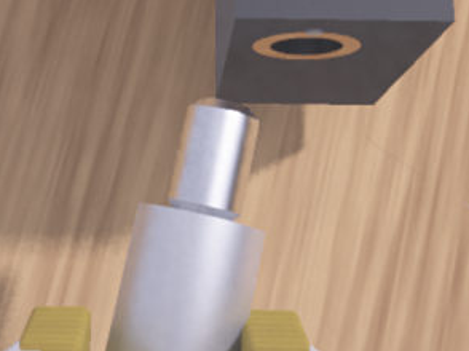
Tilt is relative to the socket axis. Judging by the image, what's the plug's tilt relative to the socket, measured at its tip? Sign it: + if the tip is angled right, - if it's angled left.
12°

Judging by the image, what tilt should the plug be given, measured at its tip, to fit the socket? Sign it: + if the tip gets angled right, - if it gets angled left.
-12°

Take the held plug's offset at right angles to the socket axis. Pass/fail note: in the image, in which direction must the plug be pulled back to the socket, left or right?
Right

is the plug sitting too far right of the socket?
no

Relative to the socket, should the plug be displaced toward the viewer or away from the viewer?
Away from the viewer

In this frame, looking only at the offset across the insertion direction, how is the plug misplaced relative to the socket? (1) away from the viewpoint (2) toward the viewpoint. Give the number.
2

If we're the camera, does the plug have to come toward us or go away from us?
away from us
